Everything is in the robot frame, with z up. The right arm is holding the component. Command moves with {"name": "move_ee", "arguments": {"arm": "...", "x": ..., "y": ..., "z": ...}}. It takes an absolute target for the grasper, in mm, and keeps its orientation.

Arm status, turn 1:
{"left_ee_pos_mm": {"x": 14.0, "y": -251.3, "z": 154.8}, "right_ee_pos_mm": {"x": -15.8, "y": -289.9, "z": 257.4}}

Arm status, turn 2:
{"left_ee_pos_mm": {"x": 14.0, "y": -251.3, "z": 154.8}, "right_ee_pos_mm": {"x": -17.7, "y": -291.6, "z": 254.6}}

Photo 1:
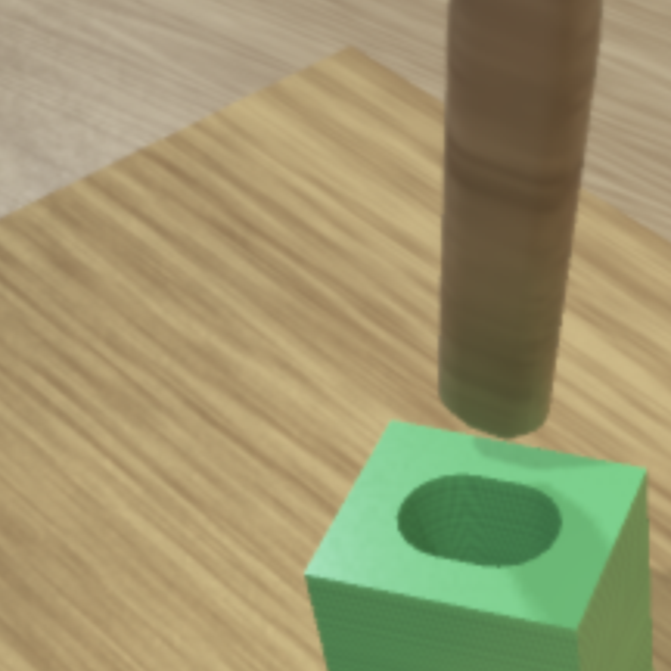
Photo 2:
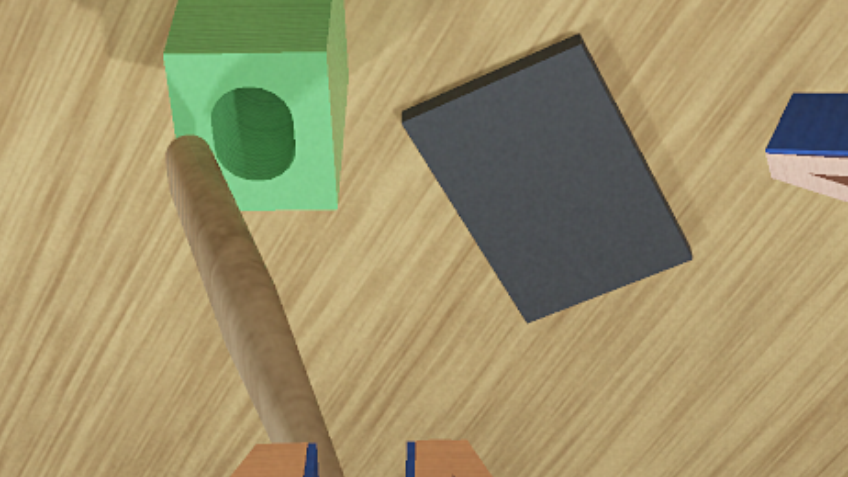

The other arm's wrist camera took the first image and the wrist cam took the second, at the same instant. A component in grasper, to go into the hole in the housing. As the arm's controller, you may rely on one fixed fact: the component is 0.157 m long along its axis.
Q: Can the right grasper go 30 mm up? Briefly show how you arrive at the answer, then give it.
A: Now at {"x": -17.7, "y": -291.6, "z": 254.6}
Move by {"x": 0.0, "y": 0.0, "z": 30.0}
x: -17.7 + 0.0 = -17.7
y: -291.6 + 0.0 = -291.6
z: 254.6 + 30.0 = 284.6
Answer: {"name": "move_ee", "arguments": {"arm": "right", "x": -17.7, "y": -291.6, "z": 284.6}}
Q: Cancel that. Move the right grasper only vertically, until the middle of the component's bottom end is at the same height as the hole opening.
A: {"name": "move_ee", "arguments": {"arm": "right", "x": -17.7, "y": -291.6, "z": 249.2}}
